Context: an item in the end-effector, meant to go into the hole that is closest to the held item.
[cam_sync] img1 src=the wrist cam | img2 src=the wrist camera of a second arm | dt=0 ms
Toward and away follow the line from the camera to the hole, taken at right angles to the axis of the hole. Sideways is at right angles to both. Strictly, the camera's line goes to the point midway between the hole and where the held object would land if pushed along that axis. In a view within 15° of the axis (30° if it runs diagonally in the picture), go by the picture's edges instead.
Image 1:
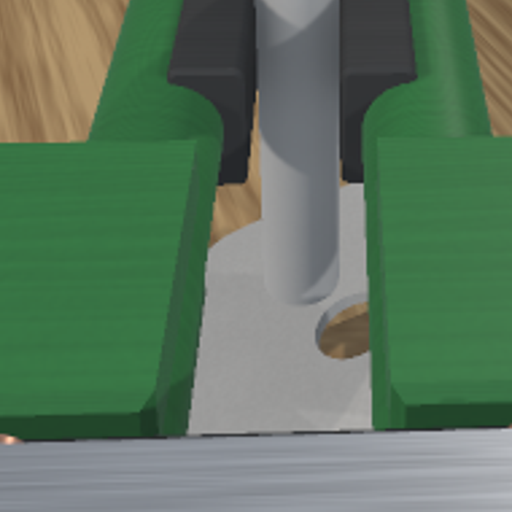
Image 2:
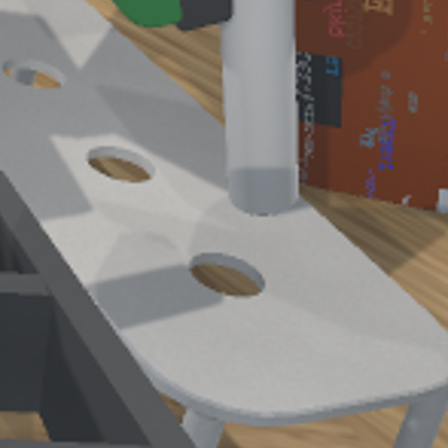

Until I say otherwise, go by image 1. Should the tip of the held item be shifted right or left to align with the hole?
Right

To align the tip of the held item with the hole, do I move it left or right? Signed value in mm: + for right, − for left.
3.8

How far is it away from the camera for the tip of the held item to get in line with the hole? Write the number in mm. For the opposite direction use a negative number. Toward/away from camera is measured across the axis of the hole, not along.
0.7

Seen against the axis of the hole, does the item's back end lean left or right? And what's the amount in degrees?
Right, 18°

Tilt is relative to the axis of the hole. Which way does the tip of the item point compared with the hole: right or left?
Left
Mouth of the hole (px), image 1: (353, 324)
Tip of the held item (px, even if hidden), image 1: (301, 281)
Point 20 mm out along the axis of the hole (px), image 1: (304, 216)
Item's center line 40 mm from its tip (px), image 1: (298, 23)
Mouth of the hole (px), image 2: (227, 274)
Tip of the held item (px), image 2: (263, 198)
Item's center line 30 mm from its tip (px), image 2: (256, 10)
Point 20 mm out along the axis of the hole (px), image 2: (265, 151)
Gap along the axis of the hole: 11.5 mm
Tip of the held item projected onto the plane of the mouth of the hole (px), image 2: (242, 267)
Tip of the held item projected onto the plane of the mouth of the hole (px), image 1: (330, 342)
